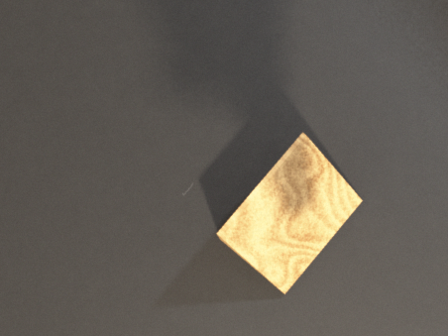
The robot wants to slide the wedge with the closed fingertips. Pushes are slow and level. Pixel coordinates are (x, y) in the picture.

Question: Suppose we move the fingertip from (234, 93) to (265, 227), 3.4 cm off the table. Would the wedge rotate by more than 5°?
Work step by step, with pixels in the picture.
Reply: In the picture, it goes mostly down.
The center of mass is at (282, 209). Projected to the push's height, it's at (284, 205).
The push's line passes left of the center of mass.
Pushing down, left of the center of mass, turns it counterclockwise.
Answer: Yes
